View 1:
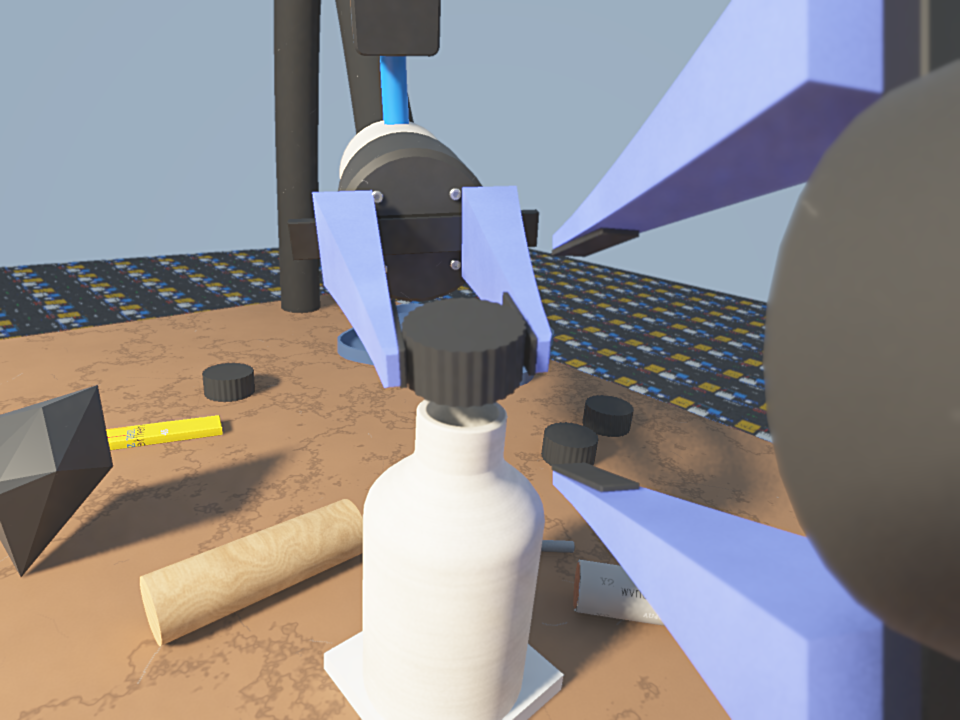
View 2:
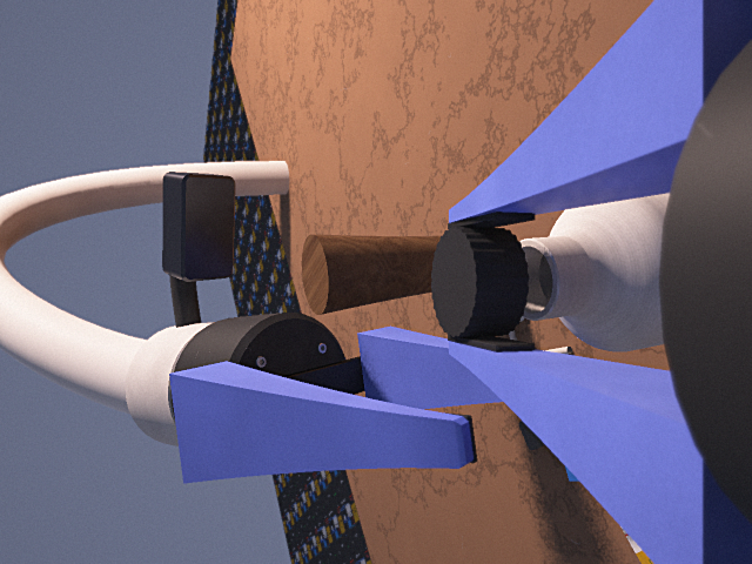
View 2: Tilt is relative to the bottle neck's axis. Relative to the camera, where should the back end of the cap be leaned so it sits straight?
Toward the camera
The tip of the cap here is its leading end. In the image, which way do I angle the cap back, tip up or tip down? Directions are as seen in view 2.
Tip up
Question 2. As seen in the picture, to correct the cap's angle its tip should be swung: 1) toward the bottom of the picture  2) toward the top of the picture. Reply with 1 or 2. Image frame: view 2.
2
